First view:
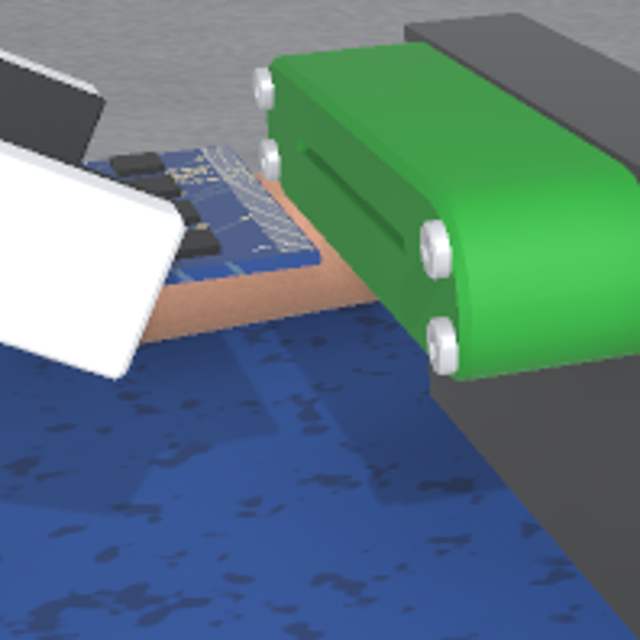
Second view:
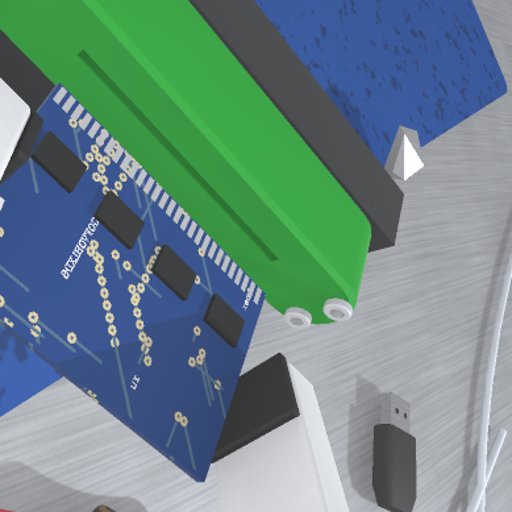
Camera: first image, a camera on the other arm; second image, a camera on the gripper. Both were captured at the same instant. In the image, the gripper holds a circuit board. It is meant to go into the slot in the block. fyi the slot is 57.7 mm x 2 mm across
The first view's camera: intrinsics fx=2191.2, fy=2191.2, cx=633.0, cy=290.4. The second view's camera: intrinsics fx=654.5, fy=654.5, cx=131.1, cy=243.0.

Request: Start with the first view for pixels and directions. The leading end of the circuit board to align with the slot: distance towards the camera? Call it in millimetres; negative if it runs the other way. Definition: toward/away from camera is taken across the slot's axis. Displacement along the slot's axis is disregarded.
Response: 0.0
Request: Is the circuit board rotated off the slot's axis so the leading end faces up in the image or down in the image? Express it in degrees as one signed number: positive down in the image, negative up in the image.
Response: 0
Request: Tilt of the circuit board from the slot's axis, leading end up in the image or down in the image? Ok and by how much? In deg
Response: 0°
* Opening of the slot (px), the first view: [346, 189]
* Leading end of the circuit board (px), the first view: [271, 199]
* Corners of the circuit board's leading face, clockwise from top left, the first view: [230, 146], [319, 248], [320, 262], [231, 158]
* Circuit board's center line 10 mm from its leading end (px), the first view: [187, 209]
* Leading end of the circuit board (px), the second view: [169, 198]
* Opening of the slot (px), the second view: [186, 165]
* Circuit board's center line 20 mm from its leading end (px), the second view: [128, 281]
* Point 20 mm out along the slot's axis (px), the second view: [148, 240]
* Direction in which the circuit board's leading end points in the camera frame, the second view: [0.37, -0.73, 0.58]
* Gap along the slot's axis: 9.2 mm
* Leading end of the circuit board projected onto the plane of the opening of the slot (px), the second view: [186, 165]
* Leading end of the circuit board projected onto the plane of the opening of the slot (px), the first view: [346, 189]
